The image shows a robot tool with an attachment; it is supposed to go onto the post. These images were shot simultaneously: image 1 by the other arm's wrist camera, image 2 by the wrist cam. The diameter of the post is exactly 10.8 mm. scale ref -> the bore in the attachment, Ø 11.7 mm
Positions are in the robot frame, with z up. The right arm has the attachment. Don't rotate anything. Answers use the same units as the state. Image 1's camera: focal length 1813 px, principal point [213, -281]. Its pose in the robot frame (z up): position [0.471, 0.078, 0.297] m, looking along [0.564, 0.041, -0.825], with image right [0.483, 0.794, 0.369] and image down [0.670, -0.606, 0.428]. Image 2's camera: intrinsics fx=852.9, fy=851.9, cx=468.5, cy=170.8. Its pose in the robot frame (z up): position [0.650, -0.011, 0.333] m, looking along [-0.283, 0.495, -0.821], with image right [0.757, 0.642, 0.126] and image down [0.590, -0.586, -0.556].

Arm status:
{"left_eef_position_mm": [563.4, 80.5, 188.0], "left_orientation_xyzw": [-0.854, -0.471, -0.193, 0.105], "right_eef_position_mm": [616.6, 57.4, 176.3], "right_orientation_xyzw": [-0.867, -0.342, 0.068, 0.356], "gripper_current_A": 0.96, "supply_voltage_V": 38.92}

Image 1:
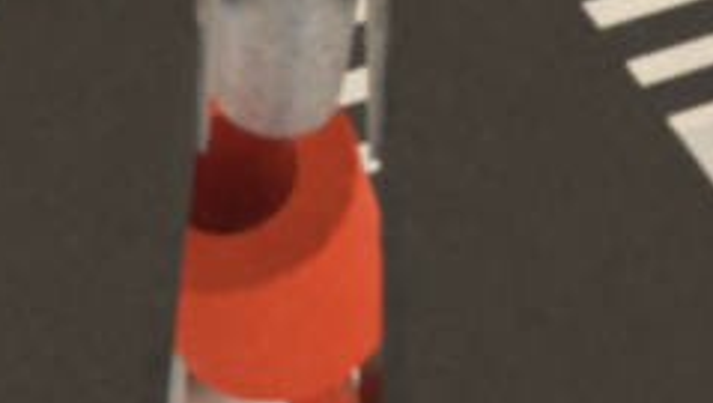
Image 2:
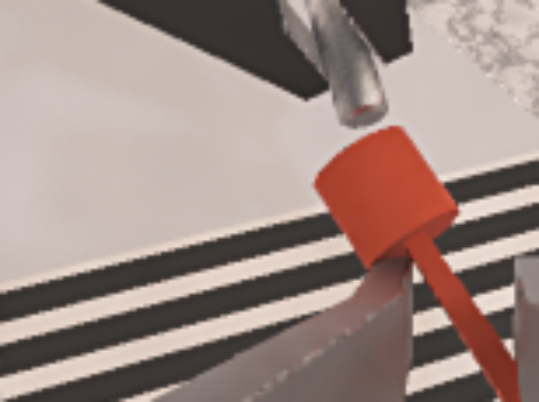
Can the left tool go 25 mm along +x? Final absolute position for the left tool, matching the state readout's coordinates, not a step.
[588.4, 80.5, 188.0]
